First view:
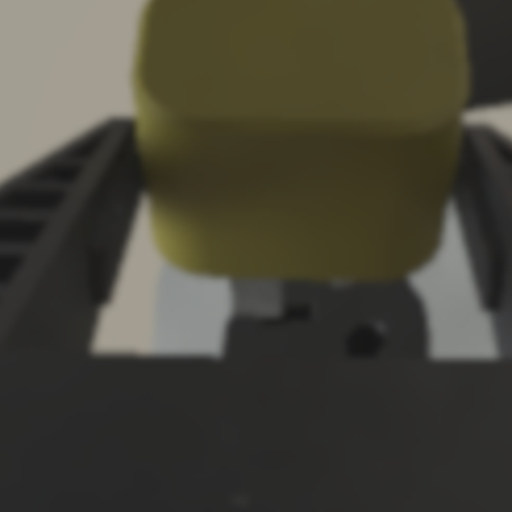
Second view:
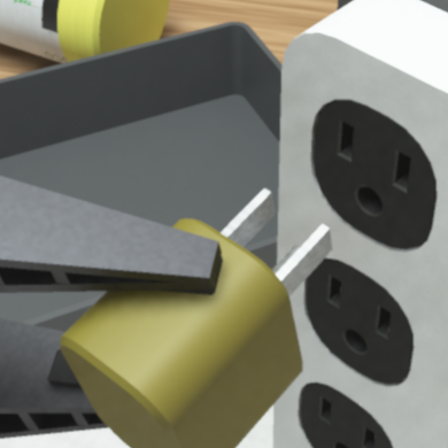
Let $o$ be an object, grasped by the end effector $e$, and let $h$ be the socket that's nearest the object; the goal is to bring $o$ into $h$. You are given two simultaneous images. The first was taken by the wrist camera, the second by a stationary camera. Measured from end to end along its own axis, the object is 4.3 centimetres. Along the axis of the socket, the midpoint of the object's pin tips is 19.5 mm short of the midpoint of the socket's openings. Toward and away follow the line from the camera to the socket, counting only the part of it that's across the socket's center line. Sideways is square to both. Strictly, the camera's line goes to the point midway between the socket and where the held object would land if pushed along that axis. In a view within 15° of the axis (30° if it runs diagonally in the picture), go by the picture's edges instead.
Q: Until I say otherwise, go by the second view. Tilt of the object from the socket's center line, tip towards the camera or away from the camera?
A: Towards

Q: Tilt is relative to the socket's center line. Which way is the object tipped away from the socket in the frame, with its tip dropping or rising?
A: rising

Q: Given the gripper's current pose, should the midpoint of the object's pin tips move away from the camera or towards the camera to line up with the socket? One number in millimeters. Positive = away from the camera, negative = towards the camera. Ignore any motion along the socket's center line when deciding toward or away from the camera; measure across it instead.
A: -0.3
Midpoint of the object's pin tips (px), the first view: (296, 272)
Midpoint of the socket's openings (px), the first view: (323, 345)
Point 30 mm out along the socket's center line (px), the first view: (275, 226)
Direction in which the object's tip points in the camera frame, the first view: [0.00, 0.62, 0.79]
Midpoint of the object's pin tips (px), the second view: (302, 234)
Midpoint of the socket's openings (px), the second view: (371, 177)
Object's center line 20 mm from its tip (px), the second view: (226, 316)
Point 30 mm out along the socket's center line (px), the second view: (262, 265)
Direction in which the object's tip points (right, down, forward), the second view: [0.62, -0.65, 0.43]
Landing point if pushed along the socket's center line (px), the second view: (370, 179)
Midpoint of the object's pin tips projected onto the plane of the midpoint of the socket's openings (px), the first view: (326, 345)

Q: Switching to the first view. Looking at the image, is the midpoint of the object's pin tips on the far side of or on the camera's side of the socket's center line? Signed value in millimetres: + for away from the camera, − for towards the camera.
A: -0.1
